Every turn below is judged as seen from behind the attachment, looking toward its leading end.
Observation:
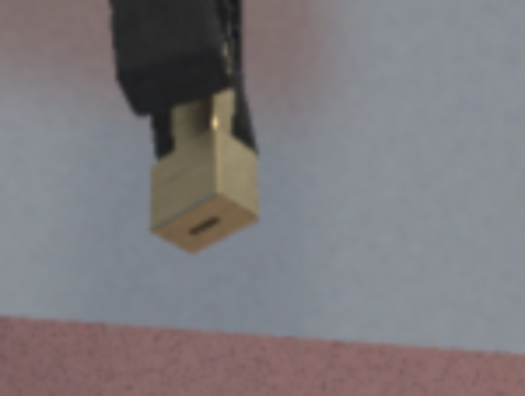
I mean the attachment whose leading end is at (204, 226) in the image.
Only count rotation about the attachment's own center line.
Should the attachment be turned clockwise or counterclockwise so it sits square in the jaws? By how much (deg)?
27 degrees counterclockwise
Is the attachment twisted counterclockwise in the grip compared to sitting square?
No
